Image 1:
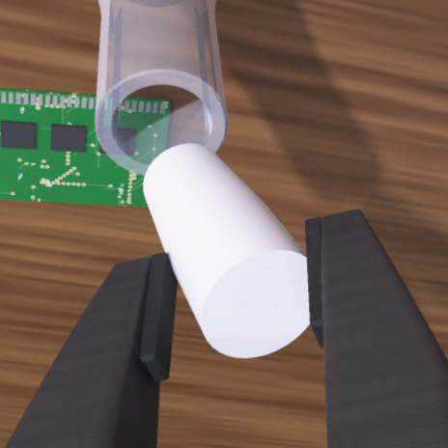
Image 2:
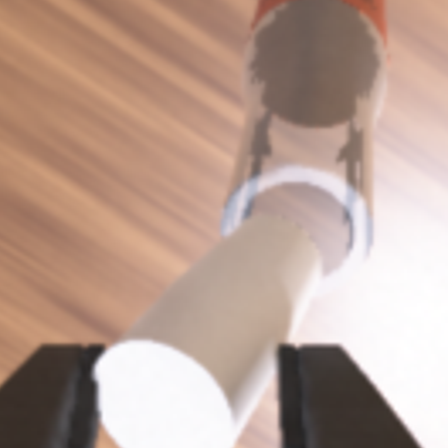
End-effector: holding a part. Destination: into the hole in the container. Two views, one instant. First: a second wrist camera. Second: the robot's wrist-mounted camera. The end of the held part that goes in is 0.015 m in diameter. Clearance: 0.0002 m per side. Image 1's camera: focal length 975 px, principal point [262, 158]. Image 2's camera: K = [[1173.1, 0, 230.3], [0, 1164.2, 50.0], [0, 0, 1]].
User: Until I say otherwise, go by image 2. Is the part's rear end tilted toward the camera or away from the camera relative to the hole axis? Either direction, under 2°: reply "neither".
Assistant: Away

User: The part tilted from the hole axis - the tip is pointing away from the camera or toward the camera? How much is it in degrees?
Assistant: Toward, 3°

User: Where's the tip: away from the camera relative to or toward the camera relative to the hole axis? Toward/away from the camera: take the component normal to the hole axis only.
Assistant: Toward

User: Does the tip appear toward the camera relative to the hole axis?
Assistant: Yes

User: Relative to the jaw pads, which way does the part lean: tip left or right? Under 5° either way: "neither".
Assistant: Right

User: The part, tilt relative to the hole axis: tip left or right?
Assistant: Right
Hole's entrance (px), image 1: [161, 126]
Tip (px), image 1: [183, 180]
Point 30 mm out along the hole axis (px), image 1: [166, 259]
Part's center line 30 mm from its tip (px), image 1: [259, 299]
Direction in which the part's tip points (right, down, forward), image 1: [-0.38, -0.47, 0.80]
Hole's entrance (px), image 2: [296, 233]
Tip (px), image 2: [274, 258]
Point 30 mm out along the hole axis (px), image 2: [281, 367]
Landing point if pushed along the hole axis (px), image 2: [280, 214]
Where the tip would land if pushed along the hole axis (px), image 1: [181, 135]
